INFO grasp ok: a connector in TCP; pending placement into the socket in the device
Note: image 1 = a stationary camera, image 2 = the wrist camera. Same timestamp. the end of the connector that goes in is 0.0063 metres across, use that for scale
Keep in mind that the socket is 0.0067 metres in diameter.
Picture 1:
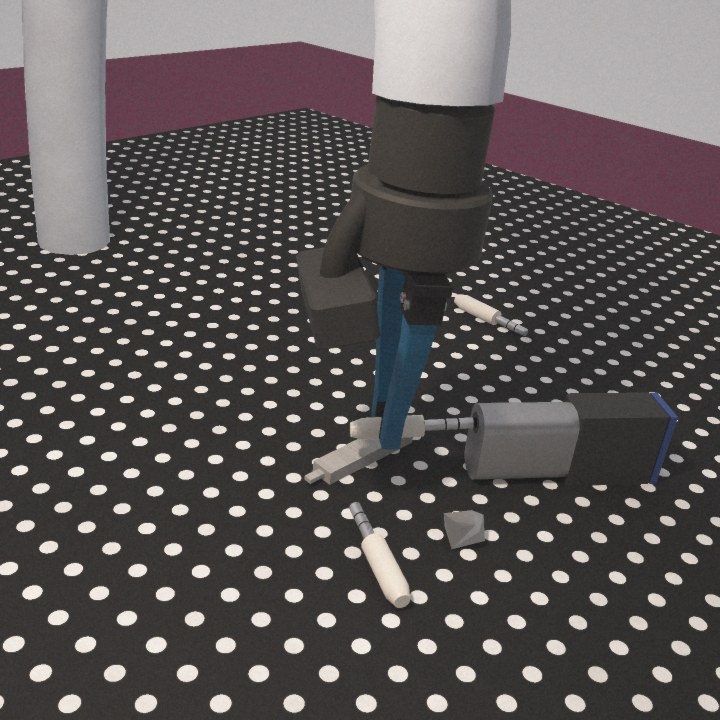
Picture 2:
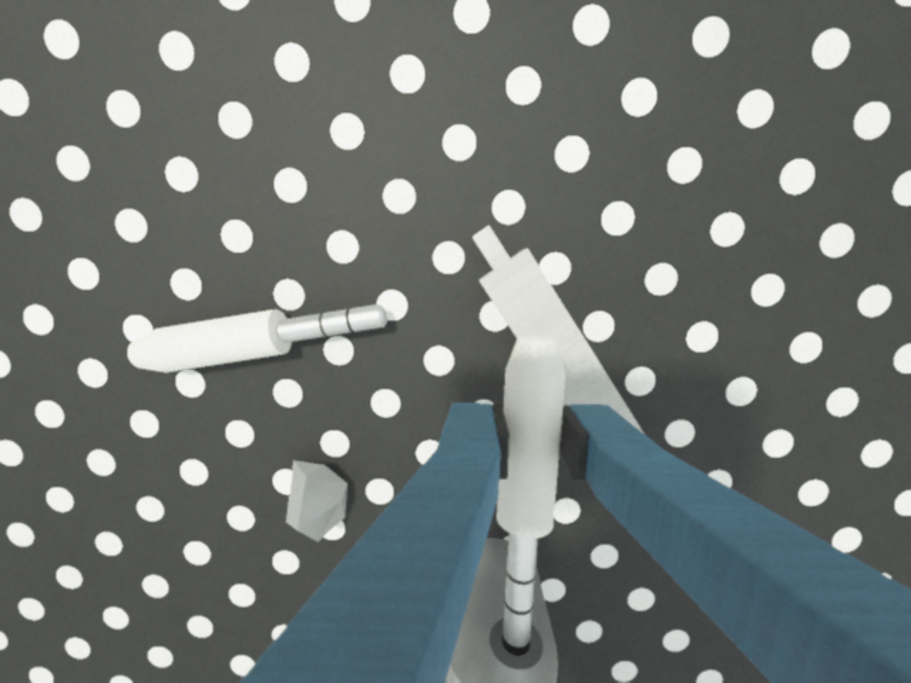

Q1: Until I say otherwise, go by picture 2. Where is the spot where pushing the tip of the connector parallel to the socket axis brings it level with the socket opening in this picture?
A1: (515, 641)

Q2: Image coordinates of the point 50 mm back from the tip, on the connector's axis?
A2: (530, 435)

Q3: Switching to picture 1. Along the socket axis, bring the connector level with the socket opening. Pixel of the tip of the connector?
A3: (475, 422)

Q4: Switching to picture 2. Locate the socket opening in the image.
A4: (515, 641)

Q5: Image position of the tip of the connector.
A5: (516, 638)

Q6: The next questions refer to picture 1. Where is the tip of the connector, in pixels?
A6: (473, 422)

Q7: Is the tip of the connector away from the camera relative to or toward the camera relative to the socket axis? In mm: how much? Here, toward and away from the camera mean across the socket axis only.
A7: 0.0 mm

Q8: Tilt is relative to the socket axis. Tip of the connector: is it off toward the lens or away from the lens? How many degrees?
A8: Toward the lens, 3°

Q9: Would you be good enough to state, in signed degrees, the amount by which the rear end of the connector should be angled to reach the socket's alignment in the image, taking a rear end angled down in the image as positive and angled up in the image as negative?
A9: -2°

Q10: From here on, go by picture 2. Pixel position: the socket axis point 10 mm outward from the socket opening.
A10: (517, 606)

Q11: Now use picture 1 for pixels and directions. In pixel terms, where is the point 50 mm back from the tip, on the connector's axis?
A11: (388, 427)

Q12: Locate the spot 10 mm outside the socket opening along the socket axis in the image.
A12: (458, 422)

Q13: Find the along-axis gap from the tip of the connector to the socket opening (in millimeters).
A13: 1.0 mm

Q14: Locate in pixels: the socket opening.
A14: (475, 422)
